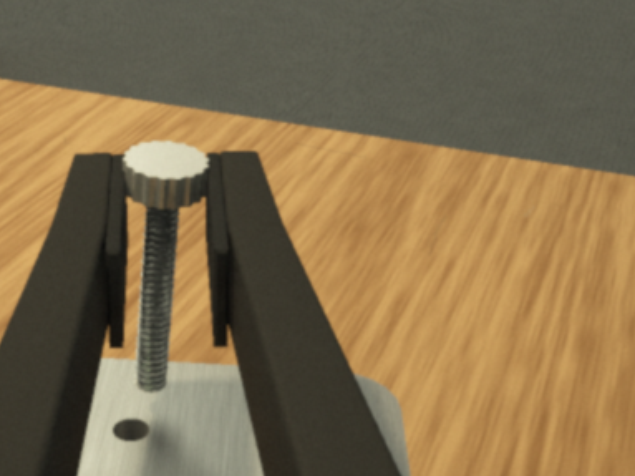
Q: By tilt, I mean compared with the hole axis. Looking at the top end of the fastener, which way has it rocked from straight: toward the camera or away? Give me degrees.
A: Toward the camera, 3°
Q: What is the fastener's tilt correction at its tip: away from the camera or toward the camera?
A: The tip needs 3° toward the camera.
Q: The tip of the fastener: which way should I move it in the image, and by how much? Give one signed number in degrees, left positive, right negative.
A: -4°
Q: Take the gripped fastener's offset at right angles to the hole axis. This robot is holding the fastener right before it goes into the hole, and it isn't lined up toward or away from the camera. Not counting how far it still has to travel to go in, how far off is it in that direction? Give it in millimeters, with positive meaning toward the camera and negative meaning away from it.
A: -5.7 mm
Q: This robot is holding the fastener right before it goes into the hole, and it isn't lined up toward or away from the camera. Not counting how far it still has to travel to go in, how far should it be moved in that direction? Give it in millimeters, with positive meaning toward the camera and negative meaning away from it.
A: +5.7 mm
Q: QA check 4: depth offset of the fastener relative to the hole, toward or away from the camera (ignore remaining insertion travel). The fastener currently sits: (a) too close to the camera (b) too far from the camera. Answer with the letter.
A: b
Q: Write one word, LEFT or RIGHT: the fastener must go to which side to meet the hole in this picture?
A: LEFT
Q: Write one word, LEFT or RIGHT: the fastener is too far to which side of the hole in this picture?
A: RIGHT
